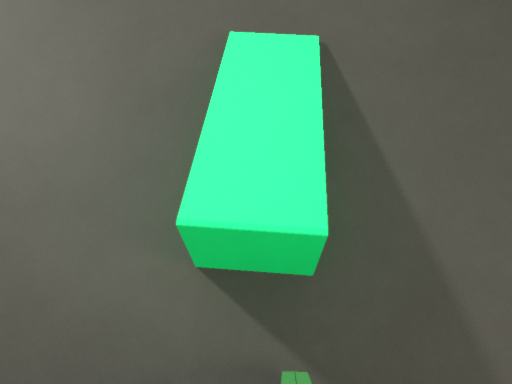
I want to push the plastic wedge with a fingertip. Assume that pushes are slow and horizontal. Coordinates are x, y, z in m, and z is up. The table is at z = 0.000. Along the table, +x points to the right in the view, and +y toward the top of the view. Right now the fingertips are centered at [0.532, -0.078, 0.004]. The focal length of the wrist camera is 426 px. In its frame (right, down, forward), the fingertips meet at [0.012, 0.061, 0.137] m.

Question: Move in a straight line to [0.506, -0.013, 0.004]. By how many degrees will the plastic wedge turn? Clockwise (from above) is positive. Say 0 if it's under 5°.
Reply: 14

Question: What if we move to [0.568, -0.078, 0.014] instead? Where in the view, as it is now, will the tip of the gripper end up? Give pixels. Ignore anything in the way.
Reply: [414, 377]
